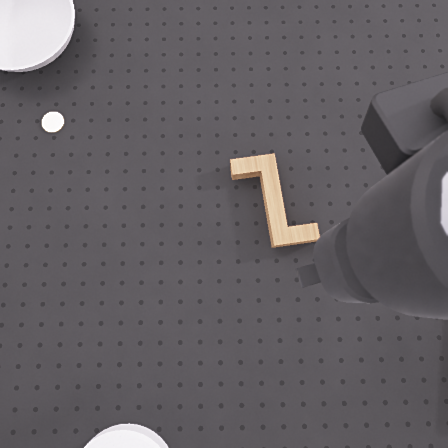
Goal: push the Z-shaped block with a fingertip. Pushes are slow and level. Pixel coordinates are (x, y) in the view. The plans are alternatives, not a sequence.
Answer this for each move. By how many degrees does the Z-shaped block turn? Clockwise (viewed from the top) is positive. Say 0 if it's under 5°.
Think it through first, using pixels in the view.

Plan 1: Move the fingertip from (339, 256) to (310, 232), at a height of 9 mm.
Center of mass: (273, 200)
Looking along the push, its line passes 1 mm left of the center of mass.
That leaves almost no lever to turn it.
Answer: 0

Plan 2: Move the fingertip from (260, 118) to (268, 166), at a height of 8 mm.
Center of mass: (273, 200)
Looking along the push, its line passes 1 mm left of the center of mass.
That leaves almost no lever to turn it.
Answer: 0
